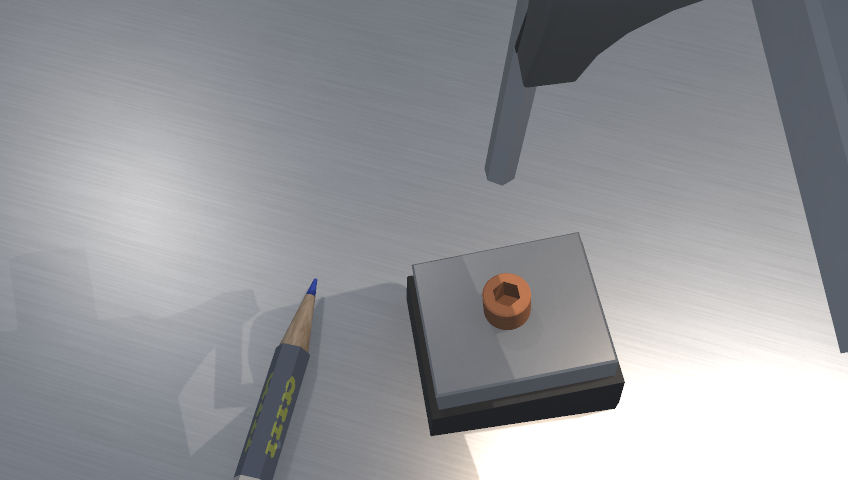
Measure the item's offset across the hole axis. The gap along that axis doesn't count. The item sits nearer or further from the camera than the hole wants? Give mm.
Nearer, 1 mm.

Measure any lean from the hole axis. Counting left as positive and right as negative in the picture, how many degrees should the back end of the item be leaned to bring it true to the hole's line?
10.0°

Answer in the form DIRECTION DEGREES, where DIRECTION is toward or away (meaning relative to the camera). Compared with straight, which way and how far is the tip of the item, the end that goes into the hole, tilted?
toward 6.8

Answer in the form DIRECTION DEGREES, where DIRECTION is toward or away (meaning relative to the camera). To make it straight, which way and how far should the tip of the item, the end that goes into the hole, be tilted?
away 6.8

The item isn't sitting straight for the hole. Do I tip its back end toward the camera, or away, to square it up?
Toward
